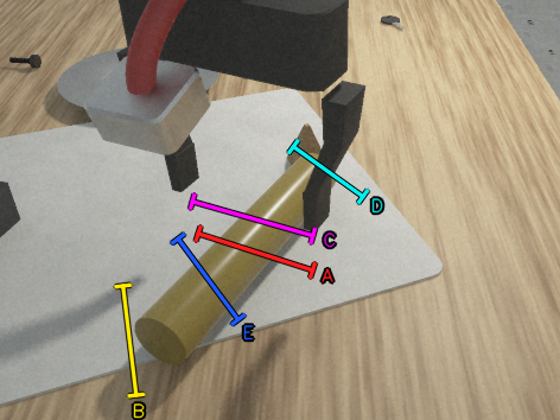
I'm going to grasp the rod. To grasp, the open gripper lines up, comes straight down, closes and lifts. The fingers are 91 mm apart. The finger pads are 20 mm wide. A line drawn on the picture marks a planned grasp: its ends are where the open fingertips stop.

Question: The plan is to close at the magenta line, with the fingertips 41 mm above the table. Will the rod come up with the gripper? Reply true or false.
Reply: false
